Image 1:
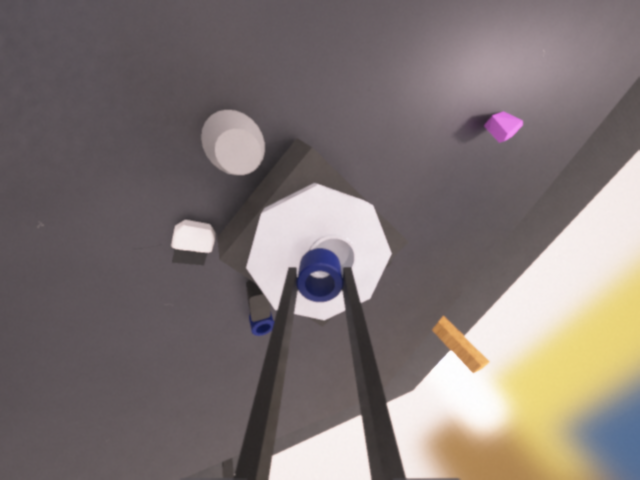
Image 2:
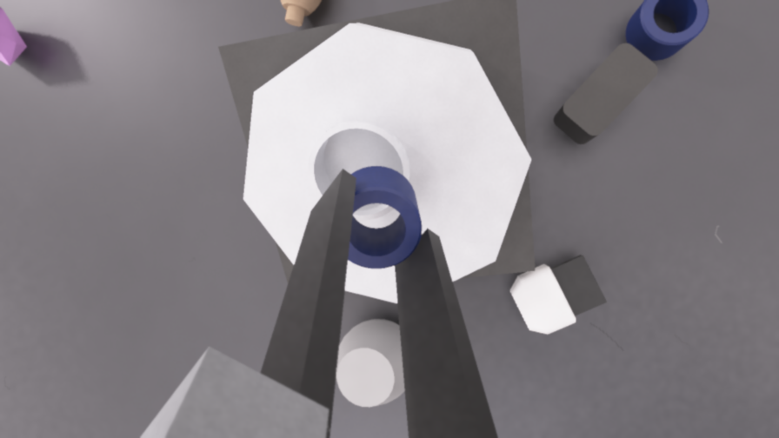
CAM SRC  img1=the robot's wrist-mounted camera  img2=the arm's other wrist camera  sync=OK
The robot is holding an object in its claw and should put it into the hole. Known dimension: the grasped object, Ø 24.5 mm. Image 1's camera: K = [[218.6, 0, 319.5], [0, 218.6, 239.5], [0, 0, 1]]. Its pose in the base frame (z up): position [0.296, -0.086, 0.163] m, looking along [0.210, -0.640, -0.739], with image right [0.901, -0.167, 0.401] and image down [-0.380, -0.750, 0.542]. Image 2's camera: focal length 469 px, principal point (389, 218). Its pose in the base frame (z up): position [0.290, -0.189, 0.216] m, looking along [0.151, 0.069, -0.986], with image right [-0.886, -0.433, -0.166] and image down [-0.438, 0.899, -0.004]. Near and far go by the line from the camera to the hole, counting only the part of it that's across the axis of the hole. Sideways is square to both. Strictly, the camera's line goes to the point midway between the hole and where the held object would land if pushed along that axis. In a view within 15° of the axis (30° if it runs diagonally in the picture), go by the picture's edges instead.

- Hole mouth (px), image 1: (332, 259)
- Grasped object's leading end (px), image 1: (319, 266)
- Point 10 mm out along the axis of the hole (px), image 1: (335, 266)
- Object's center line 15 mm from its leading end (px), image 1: (319, 280)
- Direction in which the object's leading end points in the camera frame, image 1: [0.00, -0.40, 0.92]
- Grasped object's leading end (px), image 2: (376, 204)
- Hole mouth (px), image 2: (358, 173)
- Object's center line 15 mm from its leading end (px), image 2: (376, 225)
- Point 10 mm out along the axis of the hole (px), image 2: (352, 183)
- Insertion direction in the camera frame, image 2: [0.11, -0.39, 0.92]
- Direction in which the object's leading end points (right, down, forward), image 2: [-0.03, -0.41, 0.91]
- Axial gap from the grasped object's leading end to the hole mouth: 10 mm
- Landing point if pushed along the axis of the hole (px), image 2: (380, 193)
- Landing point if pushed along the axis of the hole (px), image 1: (318, 259)
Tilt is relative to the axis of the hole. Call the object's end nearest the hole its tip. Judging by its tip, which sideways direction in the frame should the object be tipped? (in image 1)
Left
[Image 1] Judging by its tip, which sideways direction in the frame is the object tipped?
Right
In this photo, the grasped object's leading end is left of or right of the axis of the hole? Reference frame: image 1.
Left
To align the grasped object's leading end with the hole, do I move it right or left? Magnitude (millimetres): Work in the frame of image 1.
Right, 9 mm
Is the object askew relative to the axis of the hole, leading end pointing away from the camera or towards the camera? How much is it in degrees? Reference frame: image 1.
Towards, 2°
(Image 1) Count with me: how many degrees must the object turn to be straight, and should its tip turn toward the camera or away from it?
2 degrees, away from the camera.
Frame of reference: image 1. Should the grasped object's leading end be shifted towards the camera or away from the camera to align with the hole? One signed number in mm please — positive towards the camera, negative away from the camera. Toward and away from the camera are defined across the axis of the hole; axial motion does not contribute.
-4
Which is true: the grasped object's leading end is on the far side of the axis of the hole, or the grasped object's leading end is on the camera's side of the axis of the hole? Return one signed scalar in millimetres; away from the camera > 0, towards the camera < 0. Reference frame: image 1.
-4
